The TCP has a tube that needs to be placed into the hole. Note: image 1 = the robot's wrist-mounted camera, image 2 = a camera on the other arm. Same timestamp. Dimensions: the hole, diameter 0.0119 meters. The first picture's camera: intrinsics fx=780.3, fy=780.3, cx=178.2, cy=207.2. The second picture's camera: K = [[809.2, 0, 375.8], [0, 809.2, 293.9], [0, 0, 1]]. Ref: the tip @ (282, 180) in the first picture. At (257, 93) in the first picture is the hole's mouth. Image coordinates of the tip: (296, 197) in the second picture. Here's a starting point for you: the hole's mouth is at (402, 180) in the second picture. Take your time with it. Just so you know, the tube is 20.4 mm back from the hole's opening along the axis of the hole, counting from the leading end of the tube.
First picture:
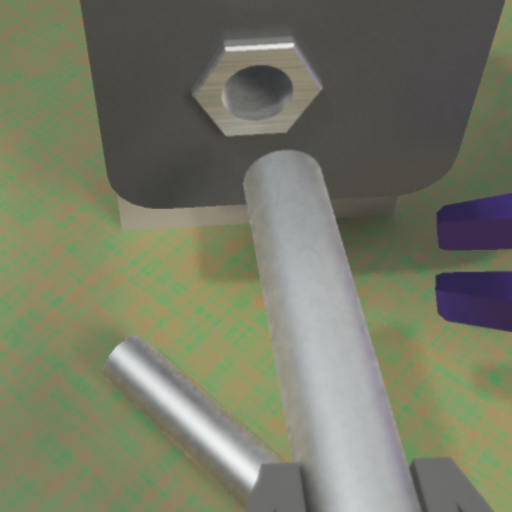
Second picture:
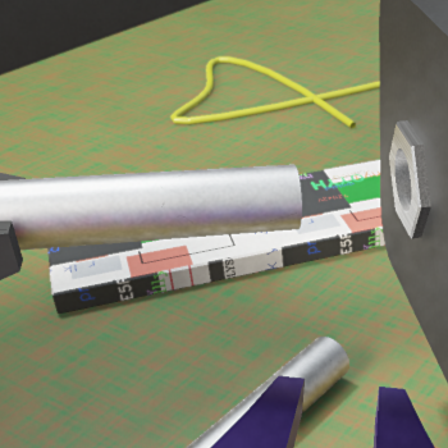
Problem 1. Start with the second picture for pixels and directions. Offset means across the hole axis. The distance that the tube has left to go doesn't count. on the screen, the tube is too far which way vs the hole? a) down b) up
a

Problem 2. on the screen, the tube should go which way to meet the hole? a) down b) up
b

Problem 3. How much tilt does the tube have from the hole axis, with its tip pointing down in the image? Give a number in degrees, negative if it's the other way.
+3

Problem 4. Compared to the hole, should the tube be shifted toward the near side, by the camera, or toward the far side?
Toward the far side, 1 mm.

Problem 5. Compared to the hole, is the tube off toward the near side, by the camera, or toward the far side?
Toward the near side, 1 mm.

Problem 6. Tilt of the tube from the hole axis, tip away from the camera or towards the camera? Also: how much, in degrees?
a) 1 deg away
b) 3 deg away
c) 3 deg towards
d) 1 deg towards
b
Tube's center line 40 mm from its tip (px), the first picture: (338, 416)
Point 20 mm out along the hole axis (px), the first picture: (271, 179)
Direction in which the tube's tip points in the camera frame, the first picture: [-0.06, -0.69, 0.72]
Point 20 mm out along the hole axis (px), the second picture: (296, 193)
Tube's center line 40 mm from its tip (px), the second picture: (61, 212)
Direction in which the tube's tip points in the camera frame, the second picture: [0.96, -0.09, 0.25]
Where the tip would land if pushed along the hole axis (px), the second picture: (405, 184)
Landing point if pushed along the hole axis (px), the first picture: (266, 93)
